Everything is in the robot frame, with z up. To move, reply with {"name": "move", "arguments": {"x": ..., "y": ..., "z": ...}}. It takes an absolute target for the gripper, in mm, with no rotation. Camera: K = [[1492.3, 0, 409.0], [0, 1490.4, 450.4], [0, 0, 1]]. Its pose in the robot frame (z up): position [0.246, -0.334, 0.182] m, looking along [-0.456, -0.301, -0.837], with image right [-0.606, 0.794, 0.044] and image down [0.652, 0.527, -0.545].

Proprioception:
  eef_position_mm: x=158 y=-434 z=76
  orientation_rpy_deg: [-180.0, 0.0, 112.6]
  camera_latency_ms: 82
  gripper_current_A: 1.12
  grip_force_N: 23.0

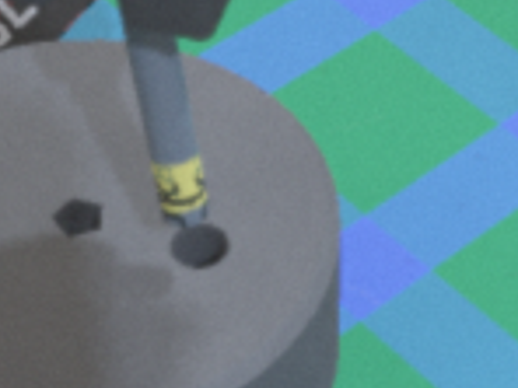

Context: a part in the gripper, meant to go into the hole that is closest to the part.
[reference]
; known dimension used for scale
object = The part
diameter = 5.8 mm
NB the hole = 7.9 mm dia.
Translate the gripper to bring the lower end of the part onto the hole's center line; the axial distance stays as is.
{"name": "move", "arguments": {"x": 154, "y": -436, "z": 76}}
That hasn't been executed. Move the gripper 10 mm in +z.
{"name": "move", "arguments": {"x": 158, "y": -434, "z": 86}}
